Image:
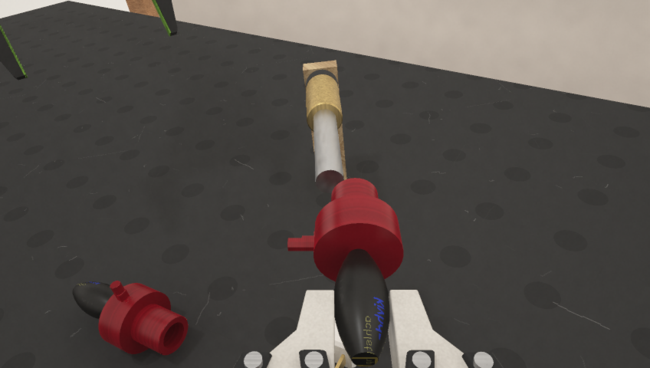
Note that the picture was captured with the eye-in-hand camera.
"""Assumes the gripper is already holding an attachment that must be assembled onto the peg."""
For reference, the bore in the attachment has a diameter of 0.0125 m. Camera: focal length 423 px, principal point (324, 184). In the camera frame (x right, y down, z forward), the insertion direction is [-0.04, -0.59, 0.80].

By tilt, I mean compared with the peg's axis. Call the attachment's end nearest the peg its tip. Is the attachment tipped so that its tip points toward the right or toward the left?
Its tip points toward the right.

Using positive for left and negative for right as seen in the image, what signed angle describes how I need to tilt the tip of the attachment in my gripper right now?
3°
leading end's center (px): (354, 196)
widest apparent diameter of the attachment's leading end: 46 px
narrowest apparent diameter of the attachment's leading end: 36 px
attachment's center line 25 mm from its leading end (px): (357, 240)
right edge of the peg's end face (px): (344, 180)
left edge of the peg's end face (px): (315, 183)
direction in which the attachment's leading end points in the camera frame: [0.02, -0.61, 0.80]
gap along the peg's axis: 1.1 cm
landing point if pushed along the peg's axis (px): (351, 179)
